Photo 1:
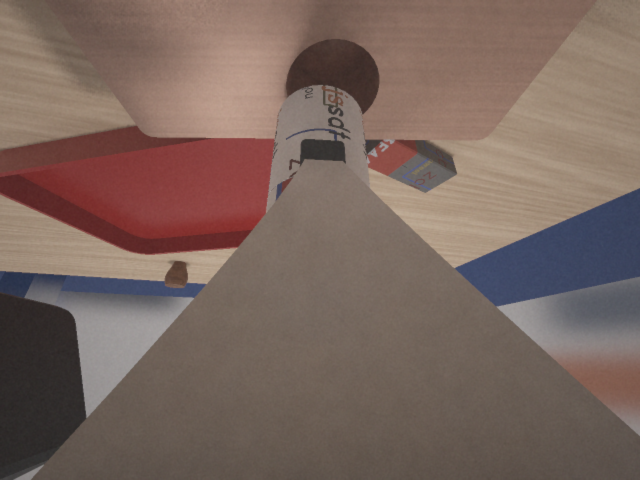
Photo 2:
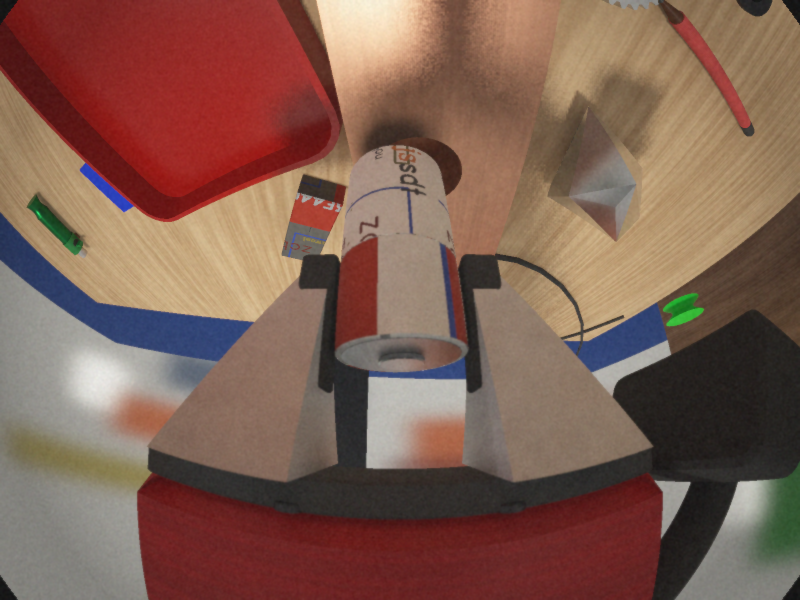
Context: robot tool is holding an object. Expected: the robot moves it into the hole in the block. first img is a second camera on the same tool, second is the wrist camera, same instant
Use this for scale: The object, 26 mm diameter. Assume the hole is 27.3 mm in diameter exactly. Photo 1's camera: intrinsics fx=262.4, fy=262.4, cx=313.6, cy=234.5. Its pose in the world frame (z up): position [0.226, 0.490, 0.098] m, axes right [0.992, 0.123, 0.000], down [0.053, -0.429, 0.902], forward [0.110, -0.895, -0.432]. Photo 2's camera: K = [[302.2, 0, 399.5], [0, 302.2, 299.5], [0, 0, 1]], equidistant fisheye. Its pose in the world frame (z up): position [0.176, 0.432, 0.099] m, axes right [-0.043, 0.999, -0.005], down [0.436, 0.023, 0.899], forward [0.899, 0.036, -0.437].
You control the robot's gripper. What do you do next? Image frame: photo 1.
Swing the object's tail end 2.2° further from the camera, pivoting on its tip. Shift the object 4.1 mm to the right and 6.1 mm nearer to the camera. Then guide it straight in.
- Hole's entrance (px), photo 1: (332, 89)
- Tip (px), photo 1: (319, 125)
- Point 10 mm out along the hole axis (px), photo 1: (333, 113)
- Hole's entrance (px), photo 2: (417, 173)
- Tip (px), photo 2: (395, 181)
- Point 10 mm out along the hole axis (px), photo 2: (418, 195)
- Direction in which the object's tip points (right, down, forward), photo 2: [-0.03, -0.89, 0.45]
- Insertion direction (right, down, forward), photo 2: [0.01, -0.90, 0.44]
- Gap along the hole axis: 7.5 mm
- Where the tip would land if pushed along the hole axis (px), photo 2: (396, 165)
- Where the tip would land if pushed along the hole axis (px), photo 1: (319, 108)
